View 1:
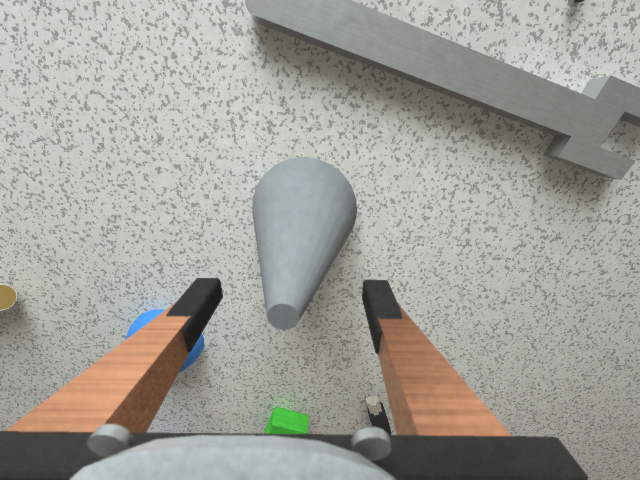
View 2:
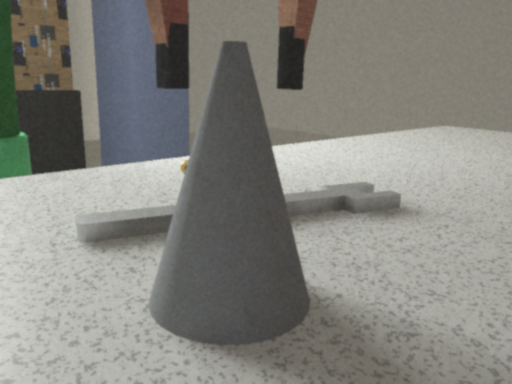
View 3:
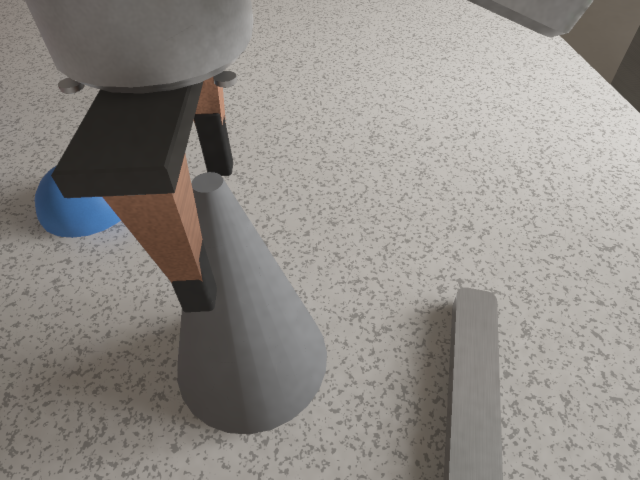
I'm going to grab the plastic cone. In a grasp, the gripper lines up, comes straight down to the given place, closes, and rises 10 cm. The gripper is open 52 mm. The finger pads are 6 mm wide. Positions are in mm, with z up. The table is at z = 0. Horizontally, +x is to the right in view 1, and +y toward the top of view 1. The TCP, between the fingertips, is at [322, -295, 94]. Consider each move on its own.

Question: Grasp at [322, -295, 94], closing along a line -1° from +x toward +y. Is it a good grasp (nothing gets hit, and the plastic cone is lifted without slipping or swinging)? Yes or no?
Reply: Yes

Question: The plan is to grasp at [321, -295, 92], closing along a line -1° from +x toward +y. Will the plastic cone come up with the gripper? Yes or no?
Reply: Yes

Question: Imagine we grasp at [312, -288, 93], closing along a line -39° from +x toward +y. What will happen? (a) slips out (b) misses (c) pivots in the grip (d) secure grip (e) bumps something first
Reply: d

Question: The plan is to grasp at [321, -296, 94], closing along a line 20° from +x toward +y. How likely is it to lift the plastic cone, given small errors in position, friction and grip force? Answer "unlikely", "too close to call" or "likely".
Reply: likely
